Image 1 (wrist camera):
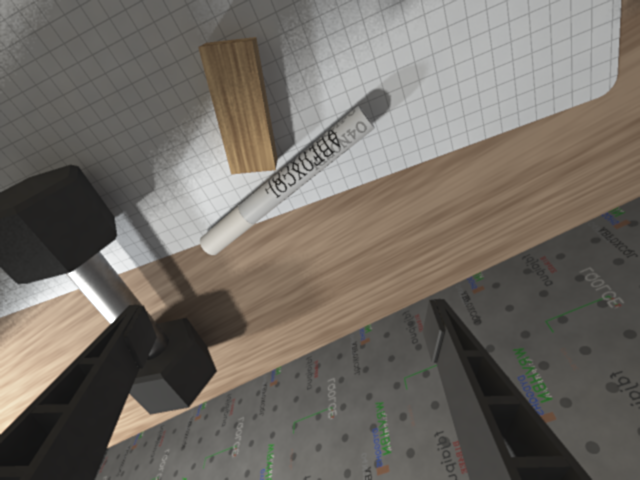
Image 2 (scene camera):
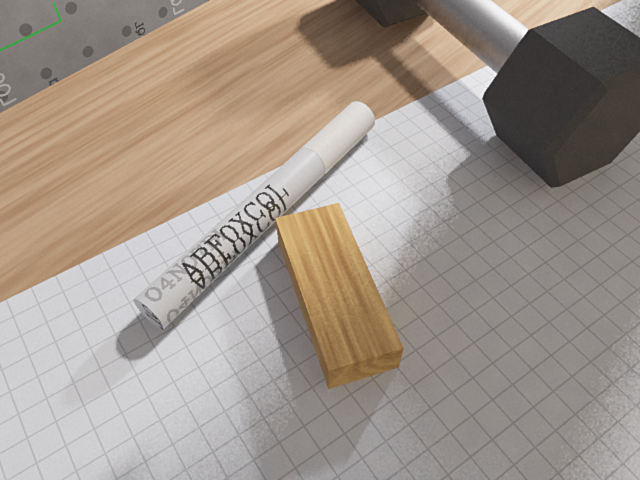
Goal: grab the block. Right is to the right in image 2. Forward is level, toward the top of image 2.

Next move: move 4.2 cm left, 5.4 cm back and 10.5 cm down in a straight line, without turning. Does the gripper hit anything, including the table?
No.
